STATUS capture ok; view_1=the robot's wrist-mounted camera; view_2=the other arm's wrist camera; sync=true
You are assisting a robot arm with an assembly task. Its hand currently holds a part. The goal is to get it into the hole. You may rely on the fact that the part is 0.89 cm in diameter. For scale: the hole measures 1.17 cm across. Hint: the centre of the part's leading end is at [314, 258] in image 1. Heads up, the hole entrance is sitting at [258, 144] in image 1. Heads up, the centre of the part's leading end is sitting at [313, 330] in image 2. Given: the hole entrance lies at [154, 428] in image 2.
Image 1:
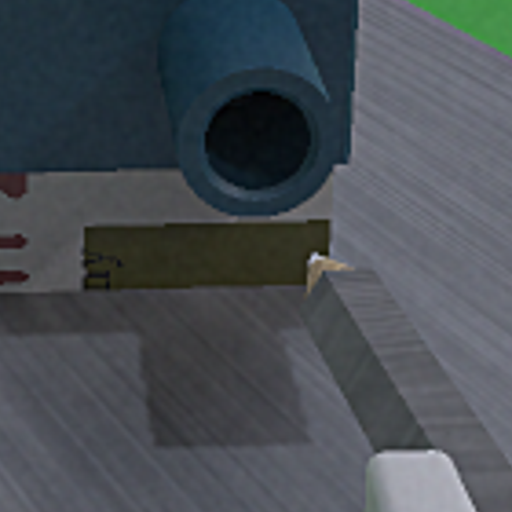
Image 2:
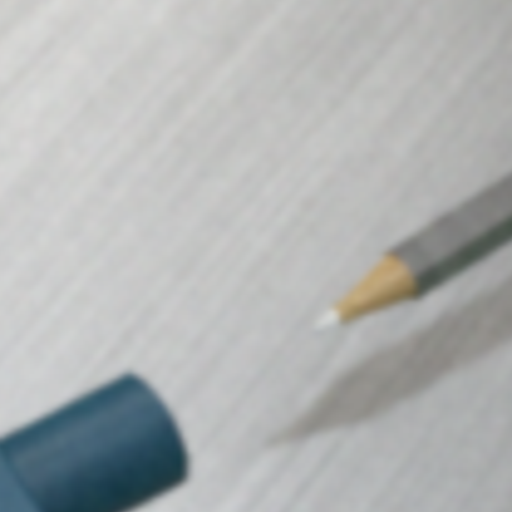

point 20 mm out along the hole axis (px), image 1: [283, 222]
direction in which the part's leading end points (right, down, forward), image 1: [-0.04, -0.30, 0.95]
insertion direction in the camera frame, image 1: [-0.01, -0.44, 0.90]
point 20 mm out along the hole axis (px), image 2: [270, 367]
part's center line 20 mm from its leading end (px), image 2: [426, 260]
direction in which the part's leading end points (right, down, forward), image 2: [-0.85, 0.52, -0.11]
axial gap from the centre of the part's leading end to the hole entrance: 28.8 mm
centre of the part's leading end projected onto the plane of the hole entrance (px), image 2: [147, 417]
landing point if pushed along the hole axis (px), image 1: [275, 141]

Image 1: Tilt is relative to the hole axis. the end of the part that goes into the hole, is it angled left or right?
left

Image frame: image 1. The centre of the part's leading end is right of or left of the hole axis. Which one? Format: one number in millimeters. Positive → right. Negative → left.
1.8

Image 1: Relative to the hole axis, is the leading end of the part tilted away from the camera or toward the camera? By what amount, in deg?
8 degrees away

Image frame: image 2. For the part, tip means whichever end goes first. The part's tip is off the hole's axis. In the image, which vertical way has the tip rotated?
Down
